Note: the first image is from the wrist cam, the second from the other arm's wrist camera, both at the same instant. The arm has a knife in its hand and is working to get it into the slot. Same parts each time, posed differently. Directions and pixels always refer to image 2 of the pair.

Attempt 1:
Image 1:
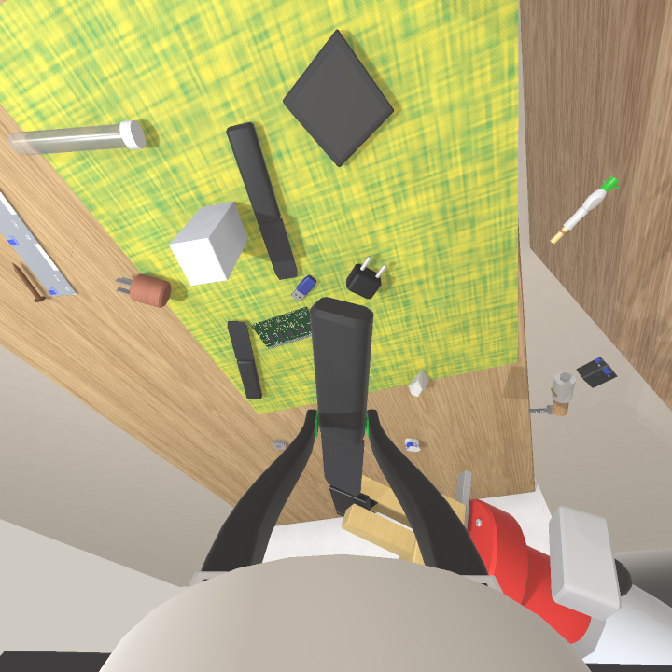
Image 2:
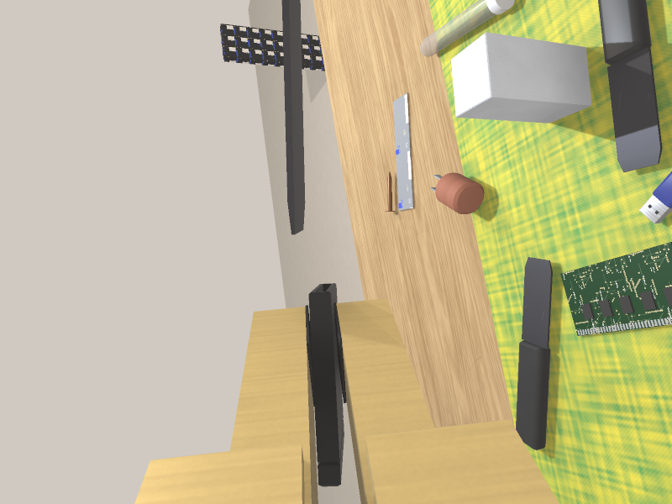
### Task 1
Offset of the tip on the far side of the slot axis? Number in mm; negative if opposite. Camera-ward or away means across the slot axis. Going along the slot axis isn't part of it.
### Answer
1
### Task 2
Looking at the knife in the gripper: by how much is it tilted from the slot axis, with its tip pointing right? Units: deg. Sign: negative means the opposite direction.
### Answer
-2
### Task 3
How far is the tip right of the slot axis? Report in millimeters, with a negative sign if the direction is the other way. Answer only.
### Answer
-6
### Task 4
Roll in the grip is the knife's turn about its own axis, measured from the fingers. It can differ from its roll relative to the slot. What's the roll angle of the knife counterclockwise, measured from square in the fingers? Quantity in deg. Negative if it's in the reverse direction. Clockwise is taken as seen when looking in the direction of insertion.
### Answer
-24
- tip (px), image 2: (297,232)

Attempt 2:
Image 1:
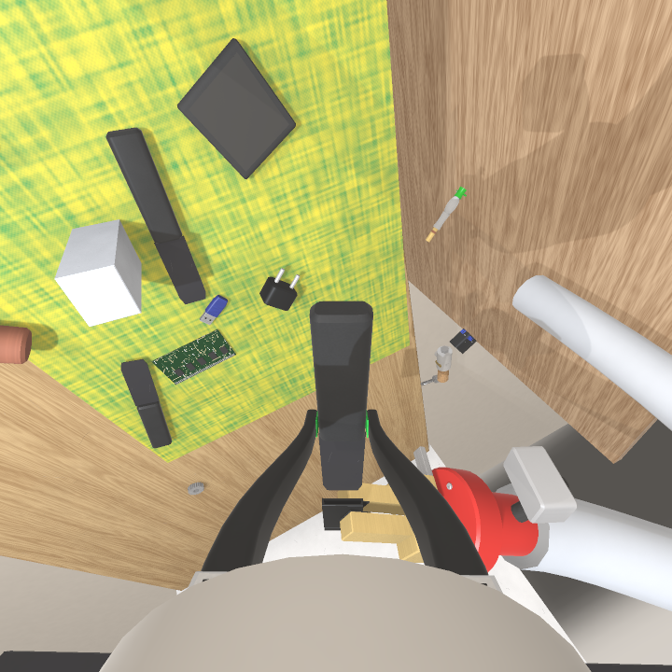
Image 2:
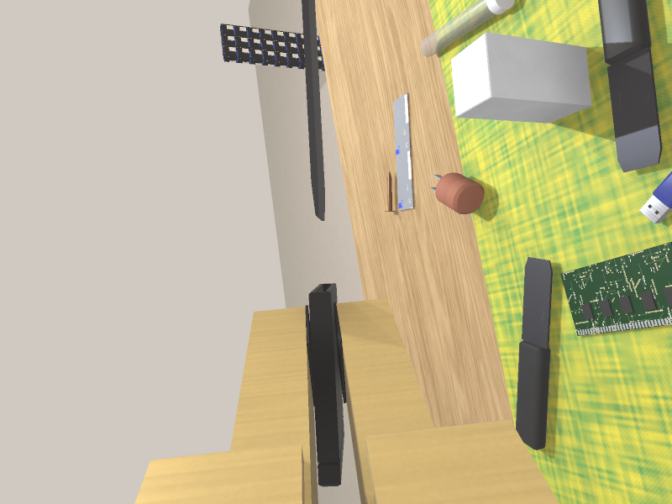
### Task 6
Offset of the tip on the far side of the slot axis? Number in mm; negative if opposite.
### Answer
0
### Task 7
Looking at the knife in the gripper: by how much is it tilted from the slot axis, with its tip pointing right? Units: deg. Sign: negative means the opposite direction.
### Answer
0
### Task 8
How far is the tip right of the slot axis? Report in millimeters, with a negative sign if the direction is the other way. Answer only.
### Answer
0
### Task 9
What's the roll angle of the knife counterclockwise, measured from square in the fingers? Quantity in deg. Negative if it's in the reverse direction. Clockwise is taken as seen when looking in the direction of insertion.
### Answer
0
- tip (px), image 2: (320,218)

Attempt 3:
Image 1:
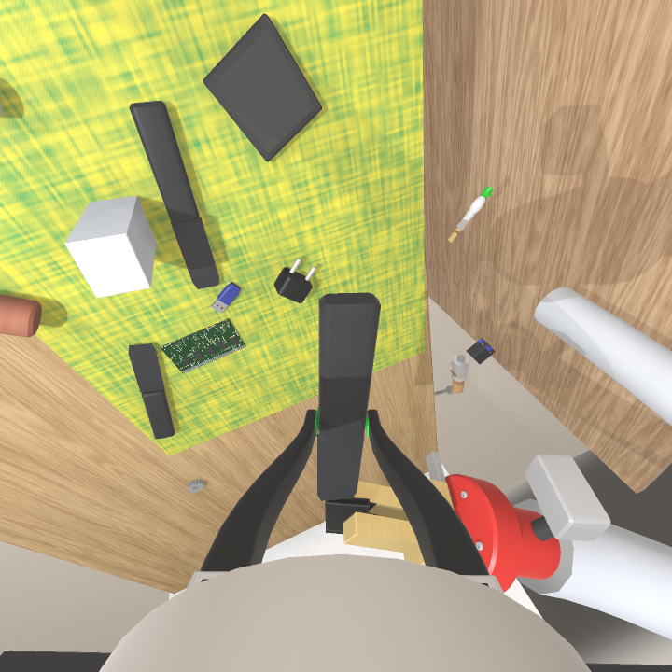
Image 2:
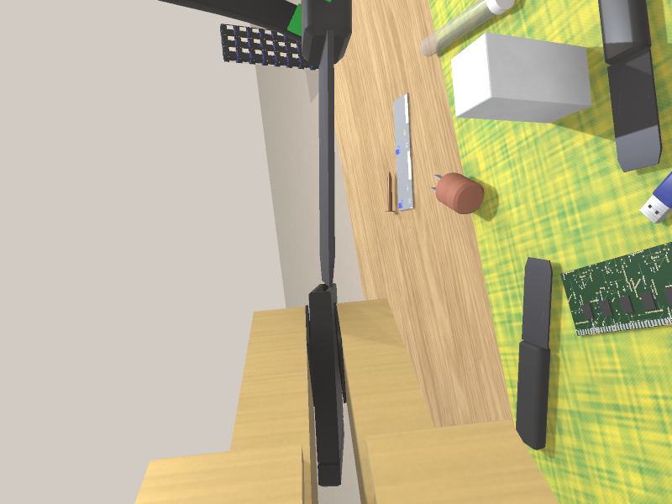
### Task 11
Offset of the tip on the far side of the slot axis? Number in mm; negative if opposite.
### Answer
7
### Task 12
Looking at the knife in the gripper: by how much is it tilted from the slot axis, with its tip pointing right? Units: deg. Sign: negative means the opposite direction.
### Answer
-3
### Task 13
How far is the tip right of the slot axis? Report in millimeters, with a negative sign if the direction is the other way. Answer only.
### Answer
1
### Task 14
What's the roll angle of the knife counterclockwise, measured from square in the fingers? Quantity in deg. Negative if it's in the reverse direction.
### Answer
7
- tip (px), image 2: (326,283)

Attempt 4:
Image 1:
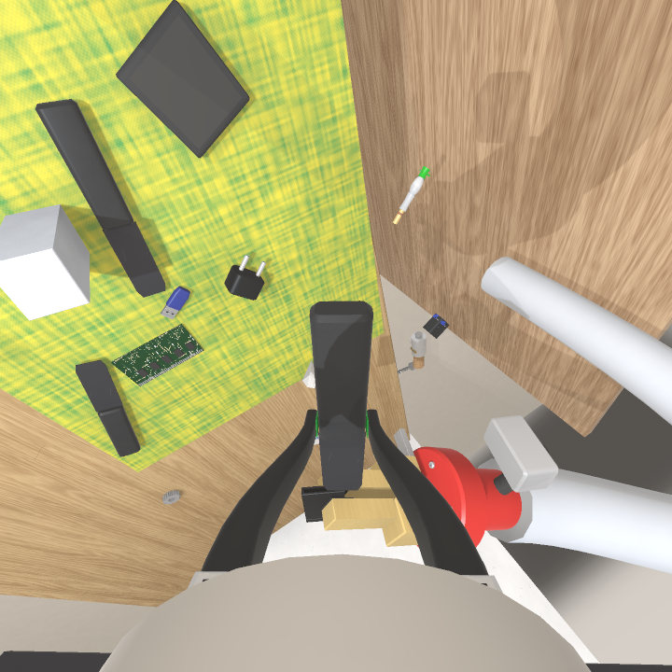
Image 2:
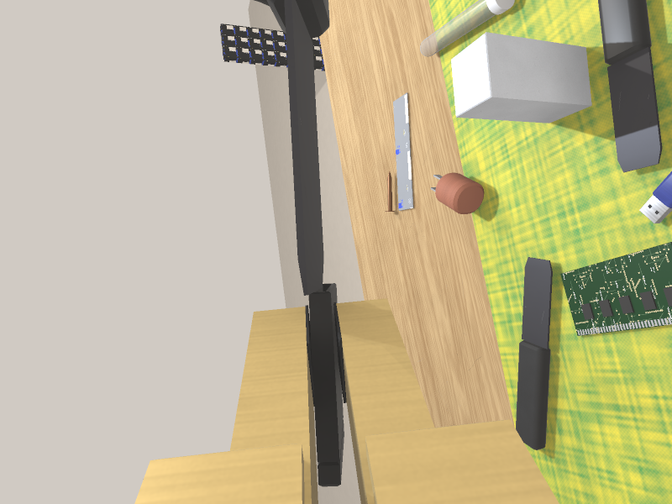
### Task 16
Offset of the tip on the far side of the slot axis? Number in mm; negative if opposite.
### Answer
-13
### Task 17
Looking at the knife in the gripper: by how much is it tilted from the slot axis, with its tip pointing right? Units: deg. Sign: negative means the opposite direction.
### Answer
0
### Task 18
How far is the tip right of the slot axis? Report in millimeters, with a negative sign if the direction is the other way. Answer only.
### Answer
-3
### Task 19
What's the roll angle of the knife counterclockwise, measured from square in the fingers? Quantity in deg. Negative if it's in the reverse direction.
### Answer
0
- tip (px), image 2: (314,291)

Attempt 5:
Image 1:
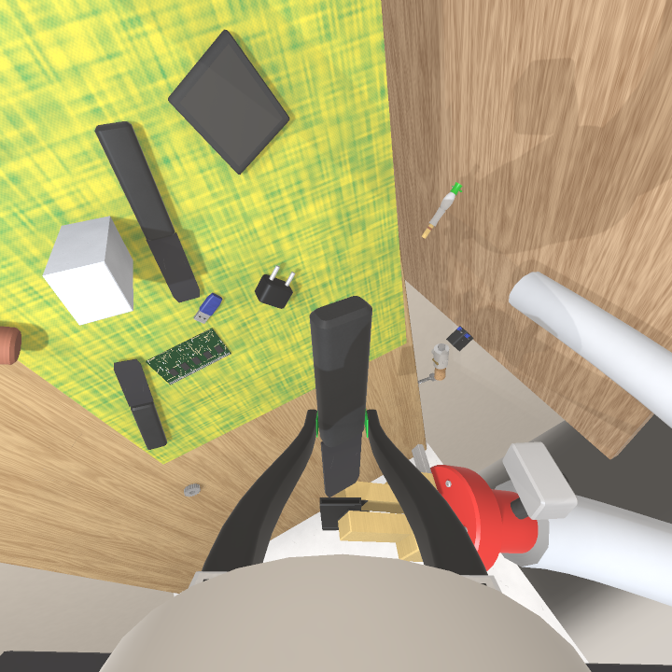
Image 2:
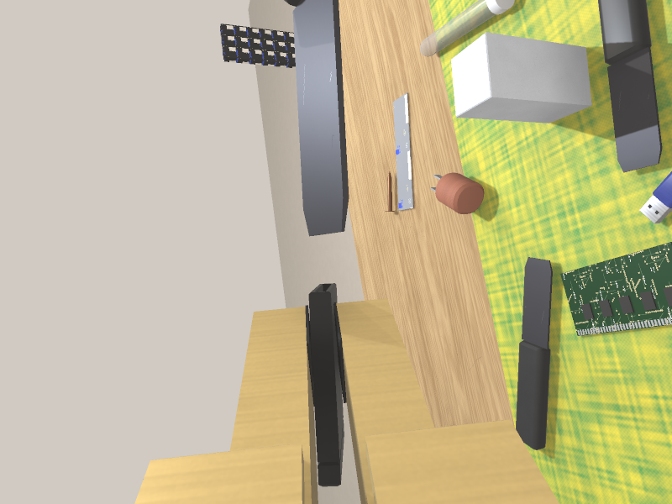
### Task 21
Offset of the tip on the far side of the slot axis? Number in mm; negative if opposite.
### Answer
-2
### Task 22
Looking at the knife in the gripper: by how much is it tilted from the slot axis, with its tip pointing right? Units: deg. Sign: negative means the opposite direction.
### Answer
0
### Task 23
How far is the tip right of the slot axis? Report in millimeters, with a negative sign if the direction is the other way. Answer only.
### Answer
1
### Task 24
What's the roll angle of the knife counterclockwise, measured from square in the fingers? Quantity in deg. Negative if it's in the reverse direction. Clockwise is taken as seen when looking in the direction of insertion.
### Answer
30
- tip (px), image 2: (325,234)

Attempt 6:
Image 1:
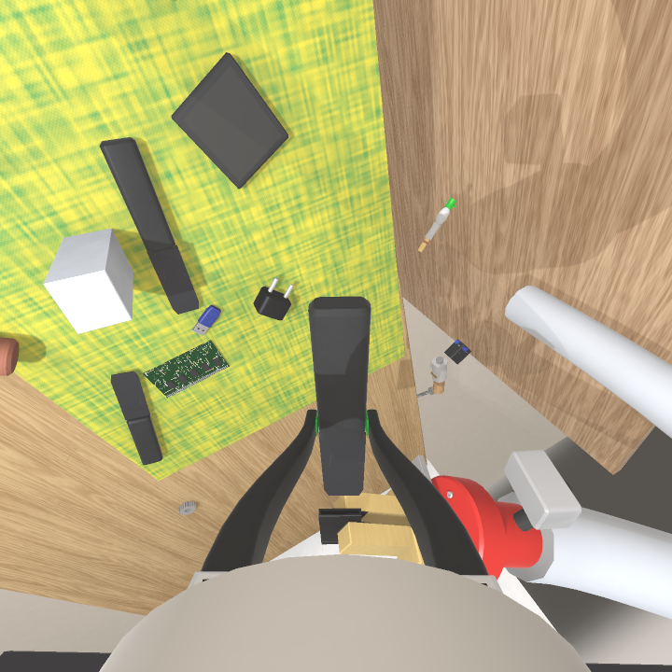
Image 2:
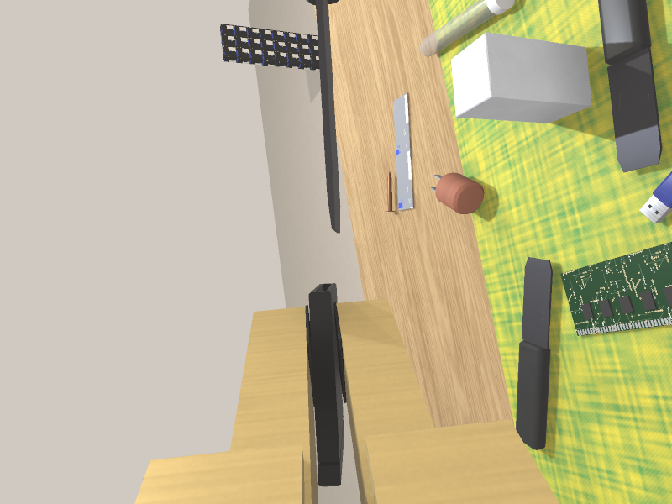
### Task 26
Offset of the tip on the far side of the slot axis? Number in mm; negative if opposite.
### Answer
-3
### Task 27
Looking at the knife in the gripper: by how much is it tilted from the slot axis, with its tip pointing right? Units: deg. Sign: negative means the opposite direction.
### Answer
0
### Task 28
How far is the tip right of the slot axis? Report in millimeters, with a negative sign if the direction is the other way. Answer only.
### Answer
4
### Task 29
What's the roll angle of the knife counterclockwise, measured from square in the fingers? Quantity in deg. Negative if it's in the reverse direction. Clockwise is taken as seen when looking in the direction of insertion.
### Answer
0
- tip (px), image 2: (336,231)
